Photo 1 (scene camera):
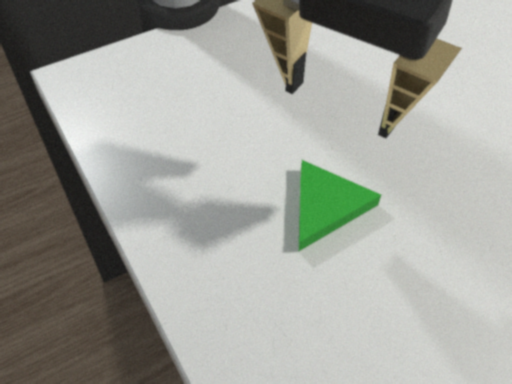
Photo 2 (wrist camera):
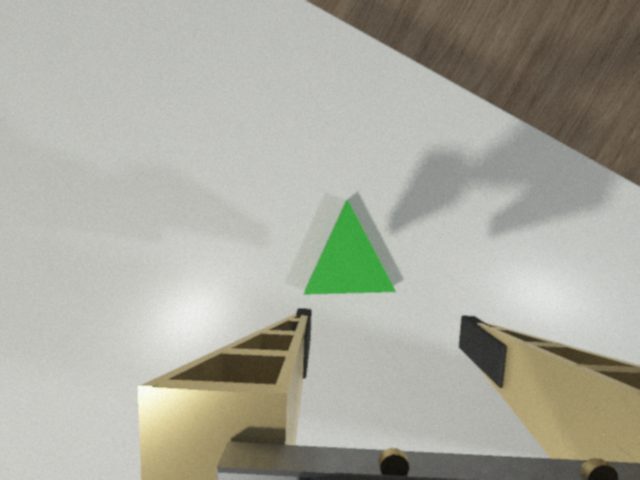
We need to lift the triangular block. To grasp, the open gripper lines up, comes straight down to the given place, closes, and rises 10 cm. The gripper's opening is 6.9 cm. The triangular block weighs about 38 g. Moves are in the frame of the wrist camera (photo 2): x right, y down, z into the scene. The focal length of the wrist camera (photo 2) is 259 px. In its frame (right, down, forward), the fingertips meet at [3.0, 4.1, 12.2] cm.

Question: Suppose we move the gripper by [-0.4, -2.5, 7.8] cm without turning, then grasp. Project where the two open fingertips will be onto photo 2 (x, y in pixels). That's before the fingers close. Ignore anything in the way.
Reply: [309, 259] and [399, 263]

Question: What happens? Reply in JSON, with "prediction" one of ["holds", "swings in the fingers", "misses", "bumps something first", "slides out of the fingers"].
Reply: {"prediction": "misses"}
